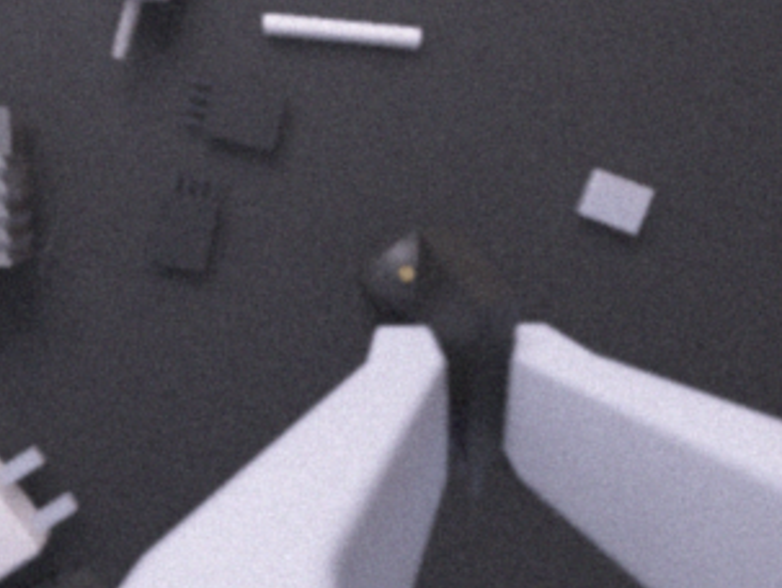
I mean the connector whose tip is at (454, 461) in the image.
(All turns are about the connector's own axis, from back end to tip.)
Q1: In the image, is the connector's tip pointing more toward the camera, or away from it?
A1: Away

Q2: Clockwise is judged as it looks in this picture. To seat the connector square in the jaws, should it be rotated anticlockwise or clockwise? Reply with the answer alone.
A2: Clockwise
